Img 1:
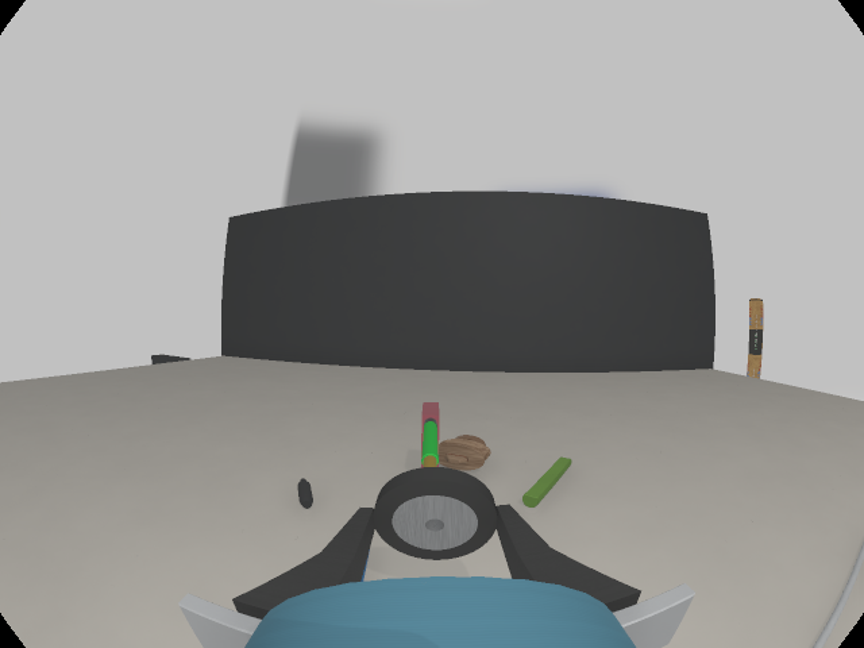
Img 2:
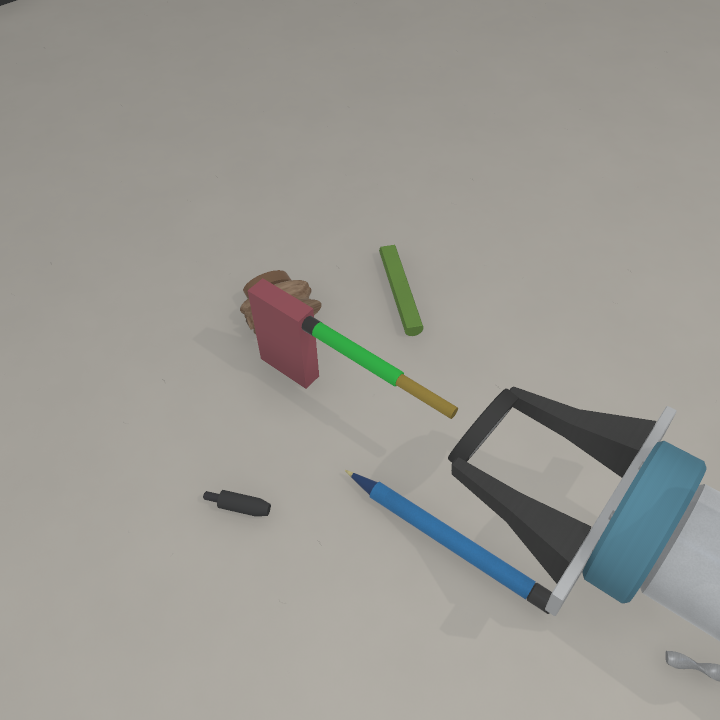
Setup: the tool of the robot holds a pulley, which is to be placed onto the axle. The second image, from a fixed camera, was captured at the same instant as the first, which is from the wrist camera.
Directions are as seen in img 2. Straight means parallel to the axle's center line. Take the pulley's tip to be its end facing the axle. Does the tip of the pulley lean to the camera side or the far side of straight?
It leans to the camera side, by 8.8°.
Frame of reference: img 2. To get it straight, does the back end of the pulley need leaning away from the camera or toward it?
Toward the camera
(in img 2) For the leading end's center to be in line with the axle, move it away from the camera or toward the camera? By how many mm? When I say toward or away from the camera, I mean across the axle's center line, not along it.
2.4 mm toward
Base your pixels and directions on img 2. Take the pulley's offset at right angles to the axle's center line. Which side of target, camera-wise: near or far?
Far.
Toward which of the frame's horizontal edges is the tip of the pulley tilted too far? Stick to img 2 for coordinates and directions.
Toward the top edge
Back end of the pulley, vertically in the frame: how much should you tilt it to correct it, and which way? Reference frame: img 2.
8.1°, up
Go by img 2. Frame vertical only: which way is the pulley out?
Toward the top
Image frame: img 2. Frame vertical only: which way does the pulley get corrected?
Toward the bottom
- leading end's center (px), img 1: [435, 510]
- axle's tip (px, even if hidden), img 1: [429, 494]
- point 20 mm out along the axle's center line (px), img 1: [429, 516]
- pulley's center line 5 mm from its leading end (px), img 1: [435, 518]
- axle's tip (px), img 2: [454, 413]
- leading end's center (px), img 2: [476, 423]
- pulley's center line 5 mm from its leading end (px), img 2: [483, 429]
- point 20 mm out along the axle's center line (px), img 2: [483, 431]
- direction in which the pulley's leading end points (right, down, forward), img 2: [-0.74, -0.62, 0.24]
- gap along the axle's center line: 13.6 mm
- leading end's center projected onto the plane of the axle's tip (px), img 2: [456, 411]
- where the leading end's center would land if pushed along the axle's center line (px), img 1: [435, 496]
